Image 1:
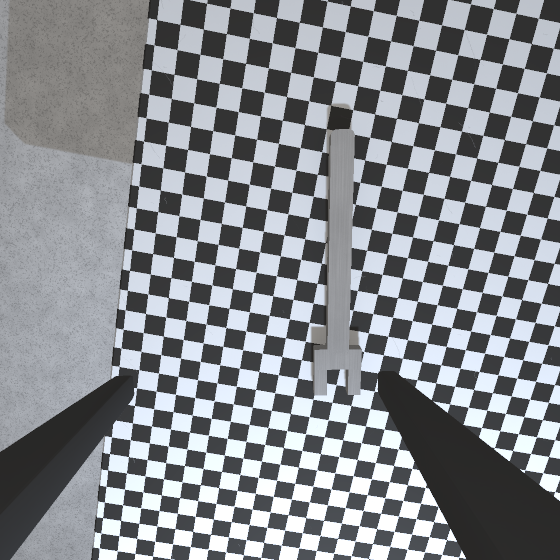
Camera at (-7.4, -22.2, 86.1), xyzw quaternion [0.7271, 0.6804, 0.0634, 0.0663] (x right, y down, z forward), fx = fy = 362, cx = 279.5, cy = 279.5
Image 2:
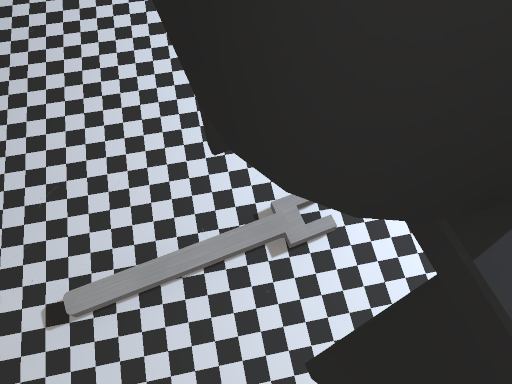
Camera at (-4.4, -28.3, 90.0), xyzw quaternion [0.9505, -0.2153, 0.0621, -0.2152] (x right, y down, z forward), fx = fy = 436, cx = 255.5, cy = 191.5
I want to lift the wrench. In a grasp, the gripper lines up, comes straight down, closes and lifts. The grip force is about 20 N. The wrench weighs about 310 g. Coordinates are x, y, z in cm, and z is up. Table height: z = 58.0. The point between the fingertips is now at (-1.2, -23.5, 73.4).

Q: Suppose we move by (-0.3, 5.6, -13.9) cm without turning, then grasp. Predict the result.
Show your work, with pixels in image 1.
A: Open fingertips: (280, 289) and (403, 287)
Their height above the table: 1.6 cm
Way in: clear.
Between the pads: nothing. They close 0.6 cm short of it.
Answer: The fingers miss it, and close on air.

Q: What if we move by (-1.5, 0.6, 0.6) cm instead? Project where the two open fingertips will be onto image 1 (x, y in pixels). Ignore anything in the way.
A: (137, 352) and (399, 347)
